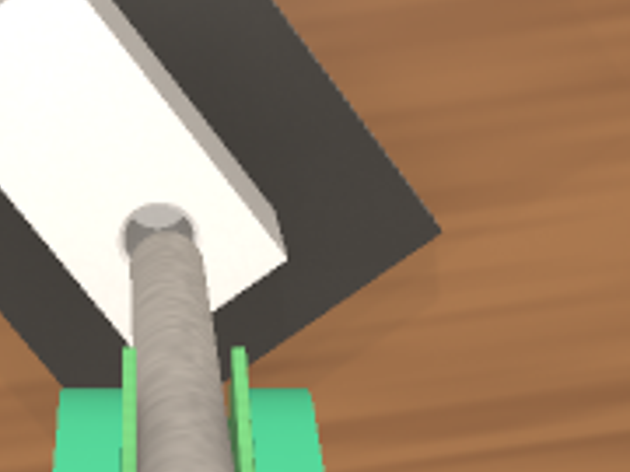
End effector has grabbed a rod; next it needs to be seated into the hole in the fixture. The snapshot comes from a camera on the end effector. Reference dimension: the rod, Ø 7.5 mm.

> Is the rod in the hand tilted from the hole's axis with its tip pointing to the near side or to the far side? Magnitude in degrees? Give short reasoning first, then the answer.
If it were straight, the rod would be seen about 20° from end-on
It's seen about 23° from end-on
Its tail end leans 23 - 20 = 3° to the far side, so its tip points to the near side
Answer: Near side, 3 degrees

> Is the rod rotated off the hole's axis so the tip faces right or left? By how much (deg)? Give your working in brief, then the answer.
Tip at [166, 266]
30 mm back along its center line: [179, 403]
If it were straight, that would be at [173, 388]
The difference has a component of 5.0 px right
At about 11.96 px/mm, that's 5.0 / 11.96 = 0.4 mm
Its tail end leans asin(0.4 / 30) = 1° that way, so its tip points left
Answer: Left, 1 degree

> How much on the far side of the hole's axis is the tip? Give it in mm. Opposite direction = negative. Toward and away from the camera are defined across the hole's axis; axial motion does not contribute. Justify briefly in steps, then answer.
Tip at [166, 266], hole at [159, 241]
Gap along the axis ≈ 19.0 mm
Pushed straight in, it lands at [163, 209]
Its miss has a component of 32.5 px to the near side
Scale that way ≈ 8.34 px/mm
Offset = 32.5 / 8.34 = 3.9 mm
Answer: -3.9

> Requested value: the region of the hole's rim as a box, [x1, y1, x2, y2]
[123, 207, 194, 275]

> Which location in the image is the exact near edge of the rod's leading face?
[165, 231]

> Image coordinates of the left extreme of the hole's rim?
[123, 243]

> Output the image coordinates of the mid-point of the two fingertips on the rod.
[182, 423]

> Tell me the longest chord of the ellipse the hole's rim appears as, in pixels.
71 px

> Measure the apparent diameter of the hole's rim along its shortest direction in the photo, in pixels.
67 px

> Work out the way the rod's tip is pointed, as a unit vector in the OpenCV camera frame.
[-0.02, -0.33, 0.94]

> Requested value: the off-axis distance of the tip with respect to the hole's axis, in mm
4.0 mm
